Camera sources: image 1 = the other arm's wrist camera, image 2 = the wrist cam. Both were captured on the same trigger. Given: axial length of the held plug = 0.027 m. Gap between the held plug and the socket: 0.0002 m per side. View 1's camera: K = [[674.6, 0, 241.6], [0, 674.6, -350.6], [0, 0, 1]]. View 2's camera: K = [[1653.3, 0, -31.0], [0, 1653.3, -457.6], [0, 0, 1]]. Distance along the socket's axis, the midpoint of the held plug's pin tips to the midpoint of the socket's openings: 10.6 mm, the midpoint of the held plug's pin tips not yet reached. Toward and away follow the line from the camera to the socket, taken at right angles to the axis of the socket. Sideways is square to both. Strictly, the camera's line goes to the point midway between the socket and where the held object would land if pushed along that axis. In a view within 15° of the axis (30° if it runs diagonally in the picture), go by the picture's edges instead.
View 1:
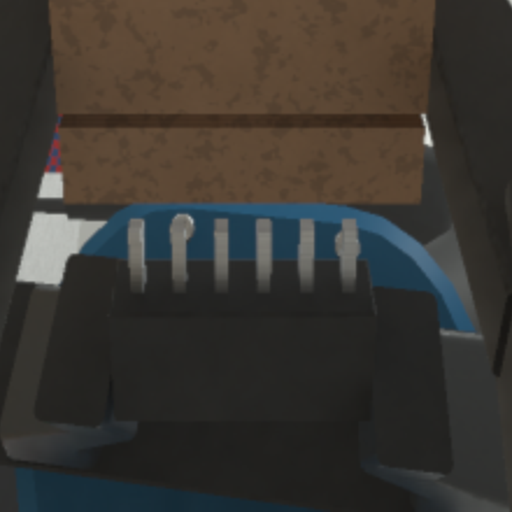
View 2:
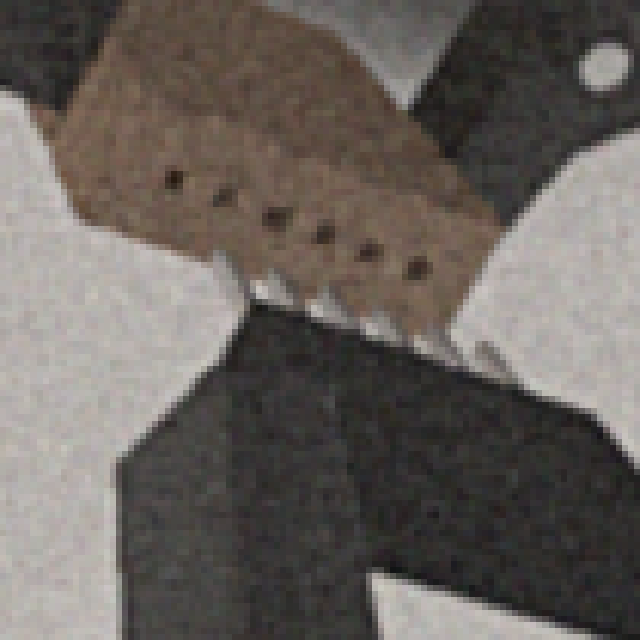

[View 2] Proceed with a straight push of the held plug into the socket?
Yes. It's lined up and straight, so guide it straight in.
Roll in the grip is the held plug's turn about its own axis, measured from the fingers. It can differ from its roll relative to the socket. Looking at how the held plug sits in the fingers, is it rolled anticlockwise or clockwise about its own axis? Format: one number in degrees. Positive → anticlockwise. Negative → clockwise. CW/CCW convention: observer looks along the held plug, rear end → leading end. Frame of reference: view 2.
-5.5
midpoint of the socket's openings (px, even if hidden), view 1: (242, 151)
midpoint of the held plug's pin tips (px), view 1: (242, 225)
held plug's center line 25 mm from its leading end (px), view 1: (243, 380)
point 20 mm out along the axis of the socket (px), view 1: (242, 285)
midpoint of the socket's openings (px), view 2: (300, 227)
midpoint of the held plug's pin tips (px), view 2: (354, 306)
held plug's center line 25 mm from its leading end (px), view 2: (520, 555)
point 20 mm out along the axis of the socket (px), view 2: (407, 389)
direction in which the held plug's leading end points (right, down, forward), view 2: [-0.20, -0.20, 0.96]
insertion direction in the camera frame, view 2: [-0.20, -0.20, 0.96]
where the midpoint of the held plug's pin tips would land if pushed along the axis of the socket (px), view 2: (301, 226)
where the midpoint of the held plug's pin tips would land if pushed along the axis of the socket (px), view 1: (242, 152)
